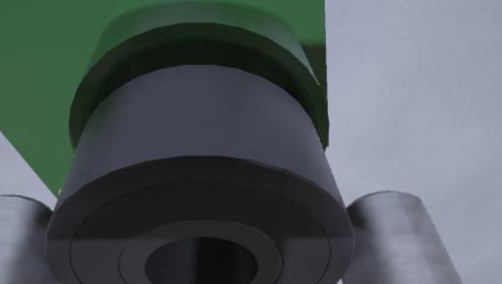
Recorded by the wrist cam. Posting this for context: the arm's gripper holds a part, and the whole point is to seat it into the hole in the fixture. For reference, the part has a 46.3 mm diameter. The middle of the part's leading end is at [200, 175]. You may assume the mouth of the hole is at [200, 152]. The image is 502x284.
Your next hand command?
It's lined up and straight, so guide it straight in.
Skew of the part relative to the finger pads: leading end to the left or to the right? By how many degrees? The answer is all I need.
0 degrees
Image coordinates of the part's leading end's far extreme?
[201, 245]
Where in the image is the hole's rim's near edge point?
[199, 42]
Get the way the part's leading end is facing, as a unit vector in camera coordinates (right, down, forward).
[-0.02, -0.71, 0.70]
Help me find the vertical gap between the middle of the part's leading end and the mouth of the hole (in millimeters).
7.3
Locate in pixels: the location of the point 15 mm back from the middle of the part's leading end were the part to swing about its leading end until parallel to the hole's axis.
[201, 237]
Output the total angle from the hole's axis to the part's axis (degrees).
0
